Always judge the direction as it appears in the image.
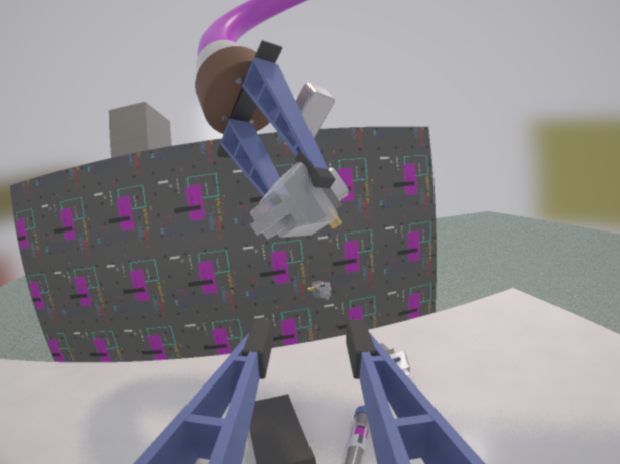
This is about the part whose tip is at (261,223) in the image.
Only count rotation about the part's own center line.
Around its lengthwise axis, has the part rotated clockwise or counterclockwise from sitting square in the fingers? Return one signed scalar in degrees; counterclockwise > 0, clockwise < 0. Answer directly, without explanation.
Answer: -19
